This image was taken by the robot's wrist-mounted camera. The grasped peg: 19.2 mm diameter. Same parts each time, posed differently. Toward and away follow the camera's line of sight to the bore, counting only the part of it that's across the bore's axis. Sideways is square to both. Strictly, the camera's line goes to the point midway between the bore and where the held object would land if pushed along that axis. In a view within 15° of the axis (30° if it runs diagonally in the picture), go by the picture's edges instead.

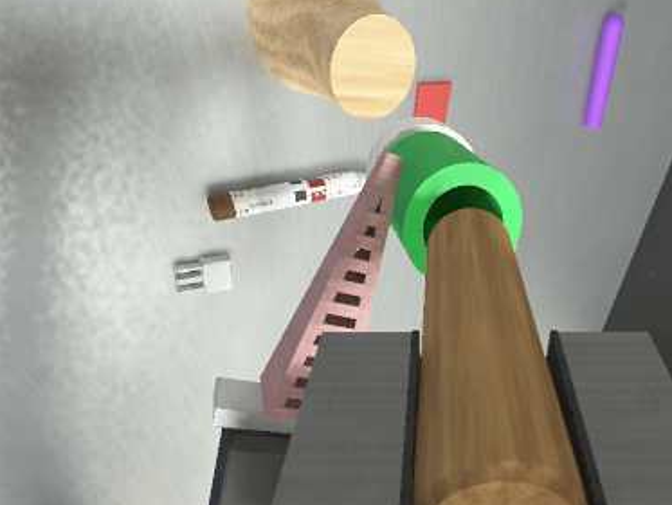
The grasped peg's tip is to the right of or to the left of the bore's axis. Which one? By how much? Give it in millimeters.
0.6 mm left
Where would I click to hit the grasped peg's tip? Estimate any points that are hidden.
[469, 248]
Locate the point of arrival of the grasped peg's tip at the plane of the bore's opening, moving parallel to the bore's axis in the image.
[460, 238]

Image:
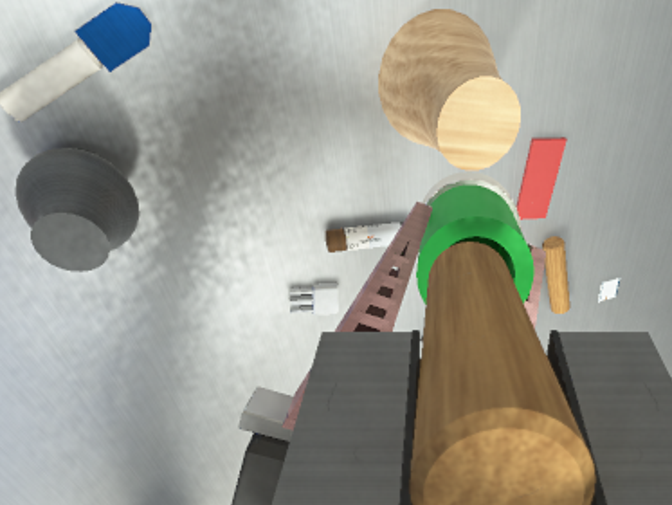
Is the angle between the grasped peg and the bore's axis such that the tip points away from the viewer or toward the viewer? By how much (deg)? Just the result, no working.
5.1 deg away
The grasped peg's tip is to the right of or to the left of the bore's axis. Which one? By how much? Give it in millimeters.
1.7 mm left
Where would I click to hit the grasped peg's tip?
[468, 282]
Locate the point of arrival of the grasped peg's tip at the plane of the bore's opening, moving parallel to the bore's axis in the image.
[467, 272]

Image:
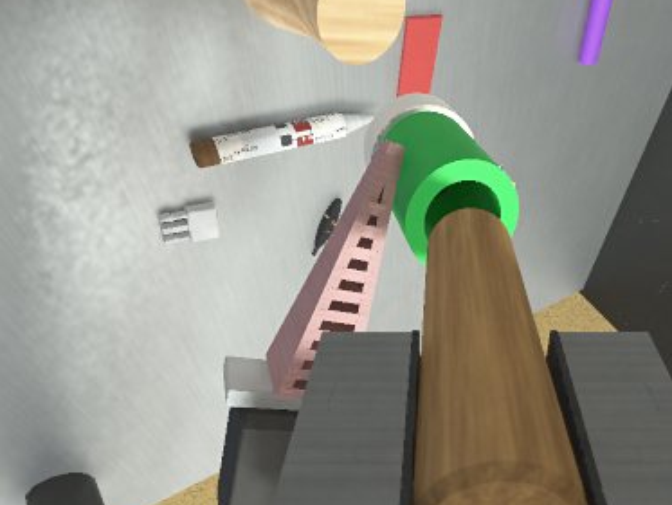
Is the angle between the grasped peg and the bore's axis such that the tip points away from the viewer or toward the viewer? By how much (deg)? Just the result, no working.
14.7 deg away
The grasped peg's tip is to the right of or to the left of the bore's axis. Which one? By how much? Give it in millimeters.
2.4 mm left
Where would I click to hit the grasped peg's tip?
[469, 248]
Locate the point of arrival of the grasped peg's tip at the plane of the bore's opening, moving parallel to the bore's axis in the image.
[452, 223]

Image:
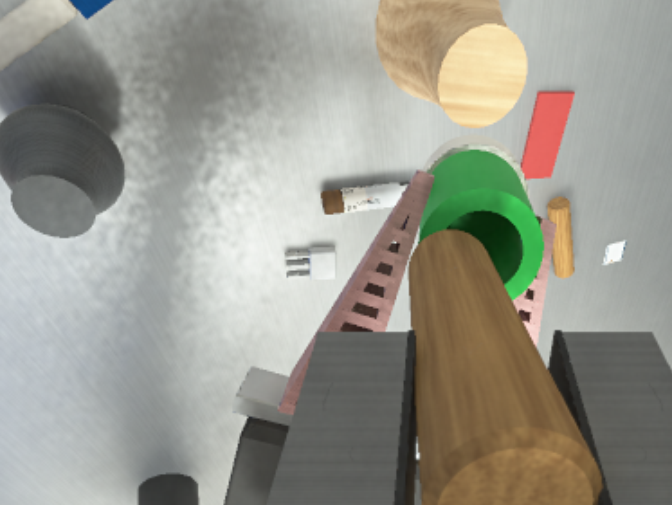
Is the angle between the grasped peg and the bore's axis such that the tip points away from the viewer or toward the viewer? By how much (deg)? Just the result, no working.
5.4 deg away
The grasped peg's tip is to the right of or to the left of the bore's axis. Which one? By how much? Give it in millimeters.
7.6 mm left
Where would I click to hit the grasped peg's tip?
[449, 269]
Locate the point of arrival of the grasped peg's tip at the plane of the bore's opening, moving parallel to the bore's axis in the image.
[449, 267]

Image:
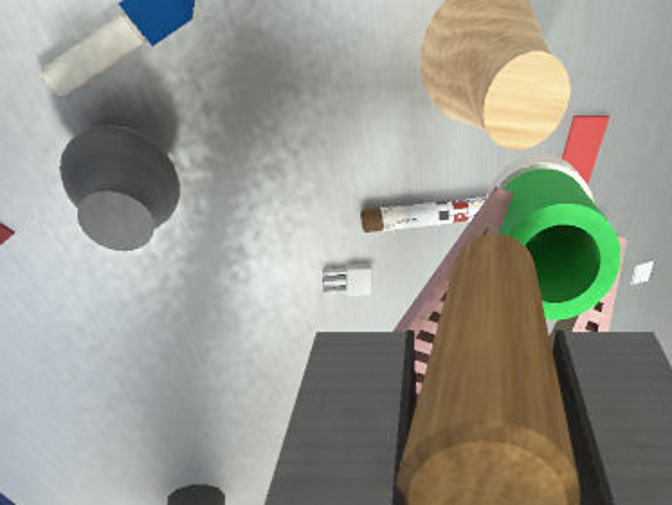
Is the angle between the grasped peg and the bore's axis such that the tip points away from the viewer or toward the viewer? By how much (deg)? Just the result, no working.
5.9 deg away
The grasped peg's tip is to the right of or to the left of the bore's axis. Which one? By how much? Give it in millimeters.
15.1 mm left
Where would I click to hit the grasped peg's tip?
[493, 273]
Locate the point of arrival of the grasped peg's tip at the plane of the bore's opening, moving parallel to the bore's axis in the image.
[492, 265]

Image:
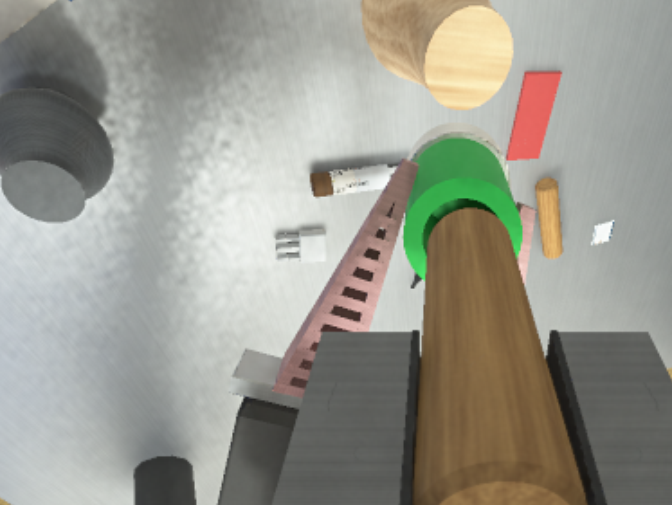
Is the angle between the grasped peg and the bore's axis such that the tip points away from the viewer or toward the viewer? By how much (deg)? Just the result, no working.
2.1 deg away
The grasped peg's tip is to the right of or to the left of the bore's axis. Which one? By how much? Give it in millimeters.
1.2 mm right
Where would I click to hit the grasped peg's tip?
[469, 248]
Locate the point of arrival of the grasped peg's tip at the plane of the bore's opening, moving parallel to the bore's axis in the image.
[466, 232]

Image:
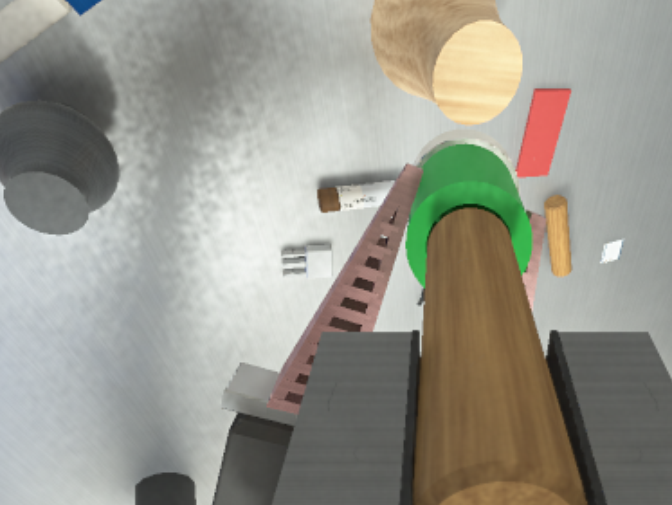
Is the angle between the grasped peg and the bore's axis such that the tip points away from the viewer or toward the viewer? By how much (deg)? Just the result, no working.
0.0 deg
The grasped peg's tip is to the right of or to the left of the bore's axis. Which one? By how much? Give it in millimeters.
0.0 mm
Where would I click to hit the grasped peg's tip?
[469, 248]
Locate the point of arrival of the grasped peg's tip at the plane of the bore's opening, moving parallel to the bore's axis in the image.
[469, 247]

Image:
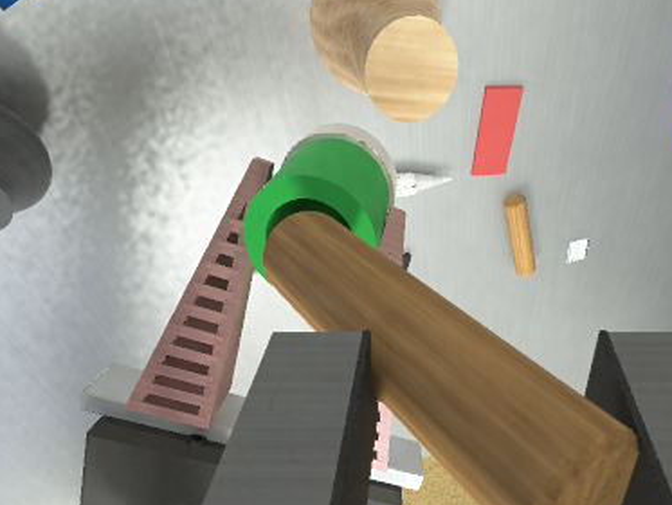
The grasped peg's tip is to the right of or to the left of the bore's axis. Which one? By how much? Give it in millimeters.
0.0 mm
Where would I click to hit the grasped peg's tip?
[305, 254]
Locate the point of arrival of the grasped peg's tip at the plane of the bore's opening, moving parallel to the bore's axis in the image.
[310, 243]
